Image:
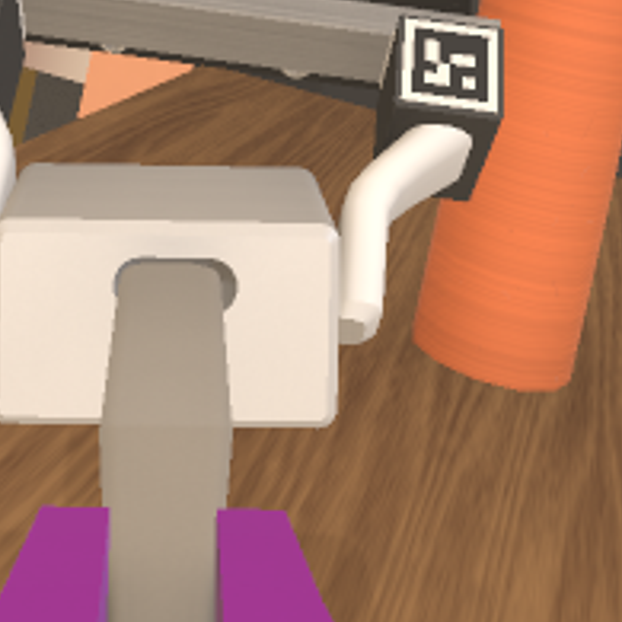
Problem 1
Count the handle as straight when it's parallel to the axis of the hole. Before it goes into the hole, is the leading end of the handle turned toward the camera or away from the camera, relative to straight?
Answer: toward

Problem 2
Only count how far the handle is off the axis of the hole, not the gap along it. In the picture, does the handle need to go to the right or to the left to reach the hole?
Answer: It needs to go to the right.

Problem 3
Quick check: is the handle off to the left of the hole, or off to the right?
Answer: It's off to the left.

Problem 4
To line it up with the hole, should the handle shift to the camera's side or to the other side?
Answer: the other side
